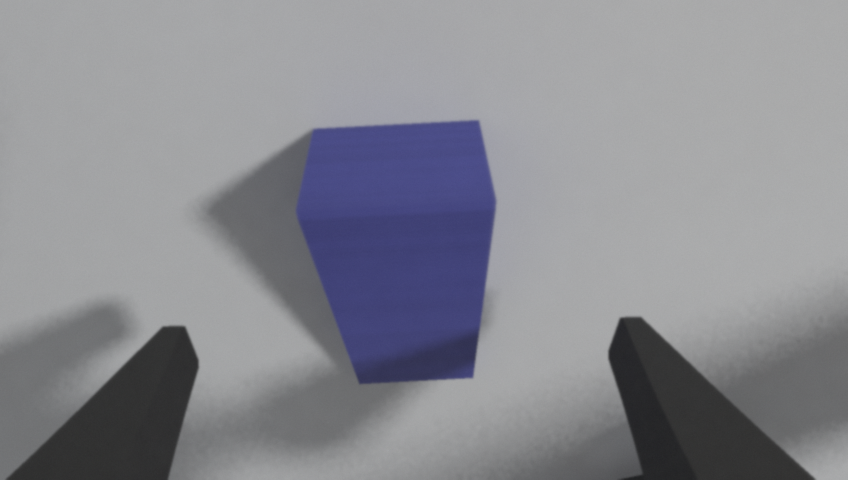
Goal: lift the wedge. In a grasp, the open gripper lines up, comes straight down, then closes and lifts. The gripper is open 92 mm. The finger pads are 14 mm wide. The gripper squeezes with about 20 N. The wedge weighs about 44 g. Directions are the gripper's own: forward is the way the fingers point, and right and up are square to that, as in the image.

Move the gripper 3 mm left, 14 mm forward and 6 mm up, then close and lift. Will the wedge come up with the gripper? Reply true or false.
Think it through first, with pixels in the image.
Open fingertips: (186, 281) and (588, 274)
Their height above the table: 13 mm
Way in: clear.
The fingers overlap it by 8 mm from their tips.
Width at the pads: 34 mm
Once gripped, the pads press on it head-on.
Weight: about 44 g
Center of mass: (405, 265), 0 mm horizontally from the middle of where it's gripped
The pads can hold that.
Answer: true

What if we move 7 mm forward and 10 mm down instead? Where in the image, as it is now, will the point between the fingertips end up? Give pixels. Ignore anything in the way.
(405, 341)
